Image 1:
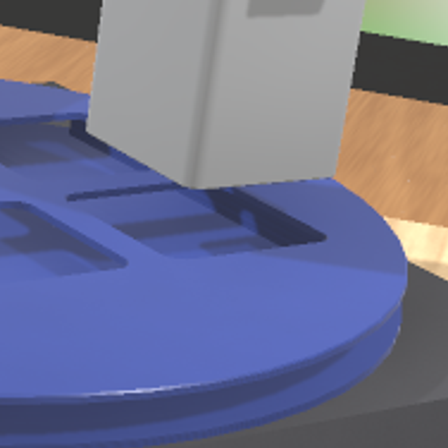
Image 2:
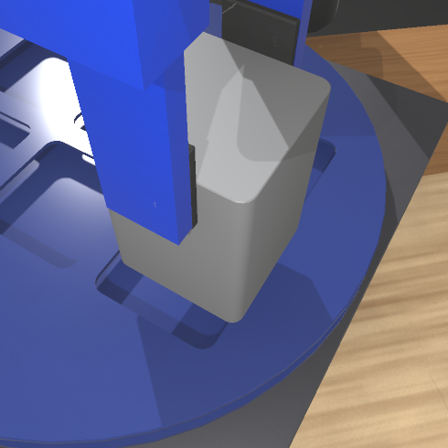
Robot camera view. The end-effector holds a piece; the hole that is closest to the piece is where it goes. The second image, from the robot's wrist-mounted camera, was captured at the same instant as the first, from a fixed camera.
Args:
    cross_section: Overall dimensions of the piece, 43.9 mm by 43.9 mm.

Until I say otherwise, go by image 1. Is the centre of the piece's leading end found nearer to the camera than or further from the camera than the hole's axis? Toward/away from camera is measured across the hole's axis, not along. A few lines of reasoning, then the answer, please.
Image 1: bottom at (210, 153), hole at (195, 217)
Image 2: bottom at (211, 240), hole at (185, 265)
Let g be the gap along the axis, d the offset away from image 1's camera, and s the offset to the right in image 1
s ≈ 1.5 mm
In image 1 it looks 14.9 mm out along the axis: 0.95 g + 0.31 d = 14.9
In image 2 it looks 9.2 mm across the axis (right is positive): 0.97 d + 0.25 s = 9.2
Solving: g = 12.7 mm, d = 9.1 mm
=> Further
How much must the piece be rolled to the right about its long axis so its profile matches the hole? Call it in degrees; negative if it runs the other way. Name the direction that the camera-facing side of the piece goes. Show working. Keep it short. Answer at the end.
Across its bottom, its midline runs from (133, 159) to (283, 147)
Matched to the hole, that would run from (133, 159) to (283, 147)
So it's rolled about 0°
=> 0
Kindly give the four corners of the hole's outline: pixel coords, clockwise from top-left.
(56, 195), (215, 177), (336, 239), (173, 261)
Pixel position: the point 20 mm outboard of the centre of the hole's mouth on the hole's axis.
(206, 132)
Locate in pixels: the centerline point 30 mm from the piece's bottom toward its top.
(229, 25)
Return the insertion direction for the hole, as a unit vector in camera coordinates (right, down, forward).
[-0.11, 0.89, 0.44]
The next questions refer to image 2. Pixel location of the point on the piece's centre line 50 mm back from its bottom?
(211, 134)
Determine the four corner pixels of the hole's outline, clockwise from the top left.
(166, 192), (276, 246), (207, 355), (88, 285)
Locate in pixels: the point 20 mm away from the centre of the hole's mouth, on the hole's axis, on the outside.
(182, 232)
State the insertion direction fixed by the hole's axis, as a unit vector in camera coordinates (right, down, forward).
[0.00, 0.60, 0.80]
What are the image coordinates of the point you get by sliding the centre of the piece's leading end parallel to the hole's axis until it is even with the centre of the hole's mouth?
(211, 261)
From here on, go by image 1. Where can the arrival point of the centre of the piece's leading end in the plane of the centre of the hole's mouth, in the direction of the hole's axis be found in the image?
(203, 206)
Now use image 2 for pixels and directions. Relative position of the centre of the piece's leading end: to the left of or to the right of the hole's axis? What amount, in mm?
Right, 9.2 mm
